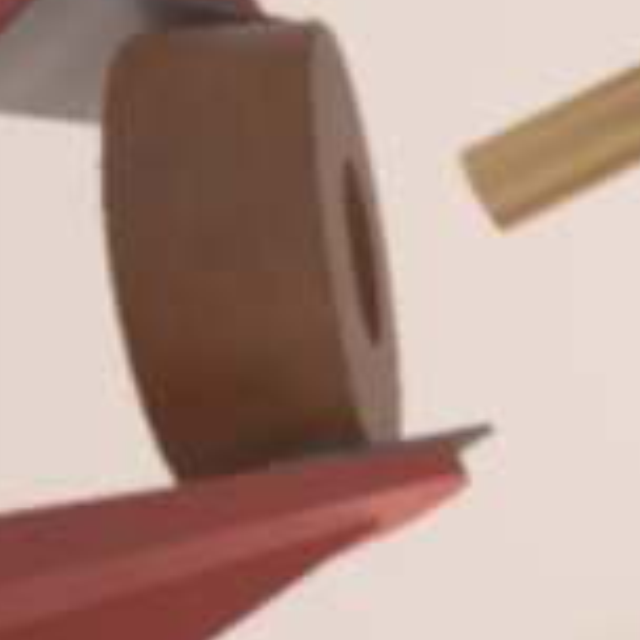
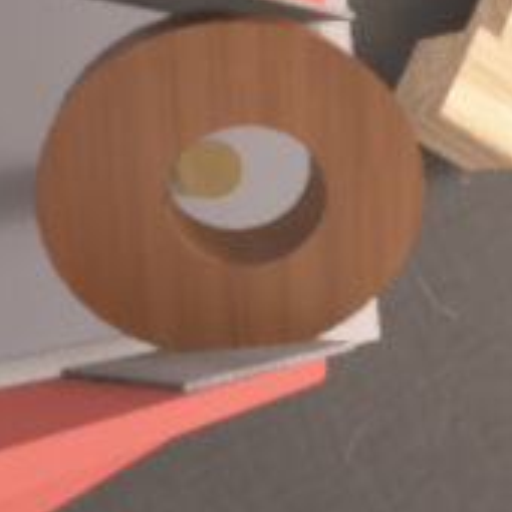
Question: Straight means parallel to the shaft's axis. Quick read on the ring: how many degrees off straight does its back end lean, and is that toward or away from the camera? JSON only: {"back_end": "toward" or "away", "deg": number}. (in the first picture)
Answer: {"back_end": "toward", "deg": 8}
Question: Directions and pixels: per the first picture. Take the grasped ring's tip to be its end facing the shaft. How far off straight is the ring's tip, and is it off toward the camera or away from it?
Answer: 8°, away from the camera
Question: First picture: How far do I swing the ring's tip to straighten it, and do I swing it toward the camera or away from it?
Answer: 8°, toward the camera
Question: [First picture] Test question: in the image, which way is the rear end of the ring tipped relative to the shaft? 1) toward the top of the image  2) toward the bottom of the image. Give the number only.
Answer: 1
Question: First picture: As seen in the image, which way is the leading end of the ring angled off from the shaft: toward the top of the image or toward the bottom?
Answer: bottom
